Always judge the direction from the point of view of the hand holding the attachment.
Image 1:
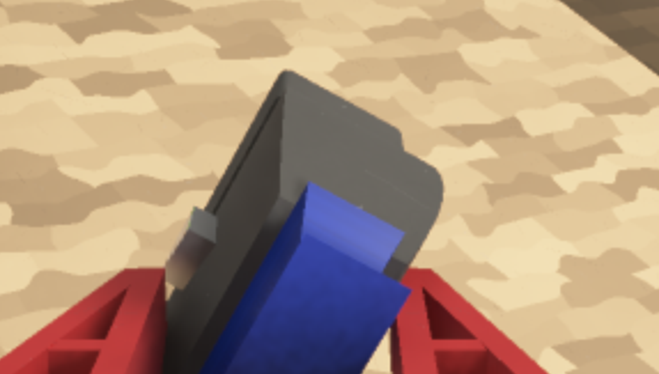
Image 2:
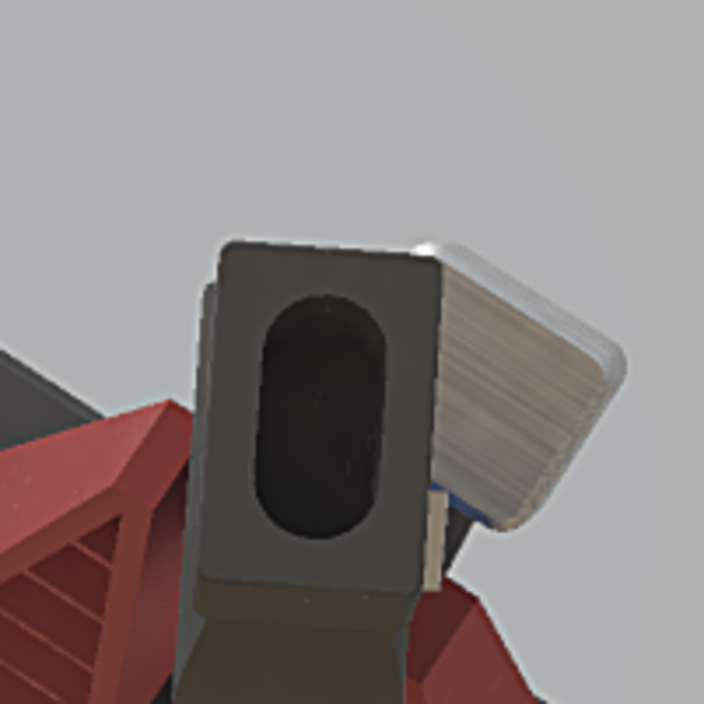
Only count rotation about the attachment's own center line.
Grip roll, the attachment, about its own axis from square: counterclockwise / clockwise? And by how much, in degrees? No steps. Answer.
29 degrees clockwise
